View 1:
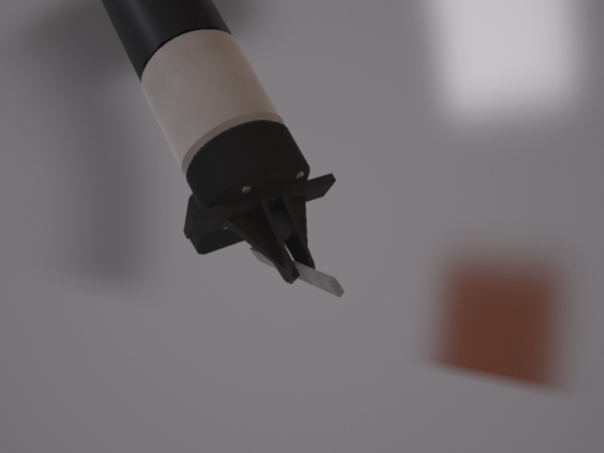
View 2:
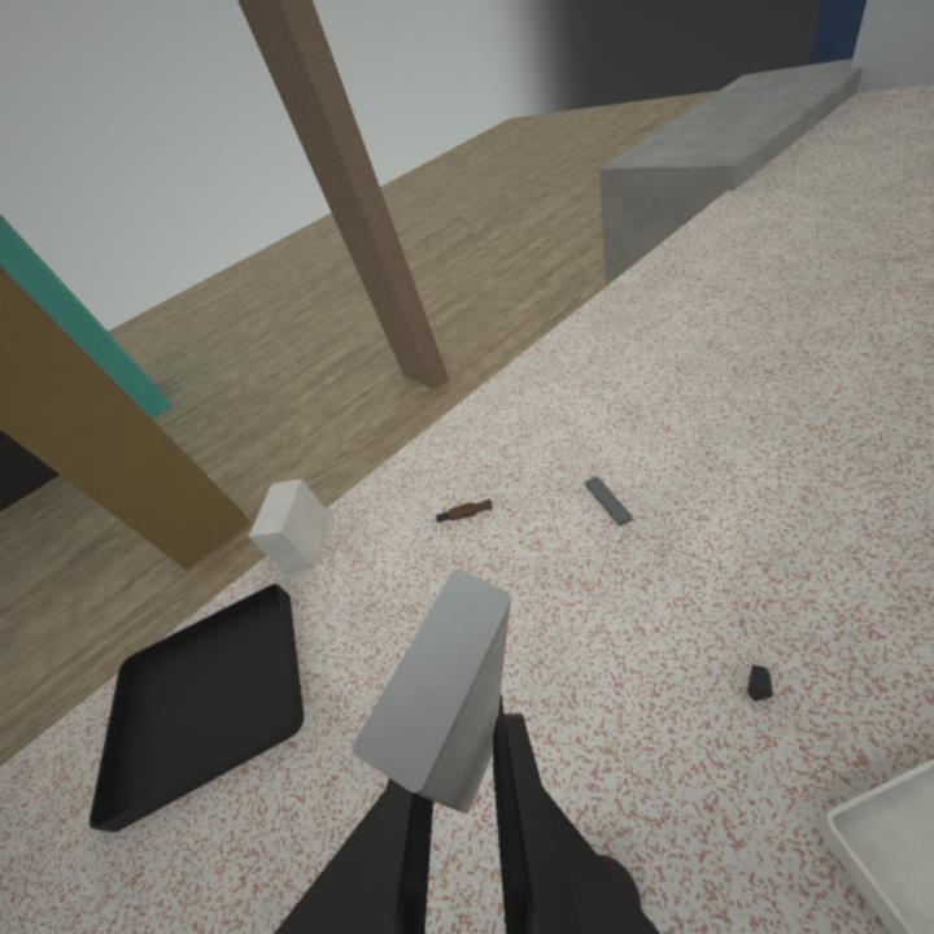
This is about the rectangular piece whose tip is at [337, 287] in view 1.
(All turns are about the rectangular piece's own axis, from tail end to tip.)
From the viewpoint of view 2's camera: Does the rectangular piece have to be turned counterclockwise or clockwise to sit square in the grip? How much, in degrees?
Counterclockwise, 28°
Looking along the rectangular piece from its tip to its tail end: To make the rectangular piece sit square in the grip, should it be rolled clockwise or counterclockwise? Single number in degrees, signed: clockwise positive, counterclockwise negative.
28
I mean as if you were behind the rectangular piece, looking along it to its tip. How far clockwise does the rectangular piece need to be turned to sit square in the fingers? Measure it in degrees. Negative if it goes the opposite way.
-28
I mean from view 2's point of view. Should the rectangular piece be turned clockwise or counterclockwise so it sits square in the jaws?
Counterclockwise
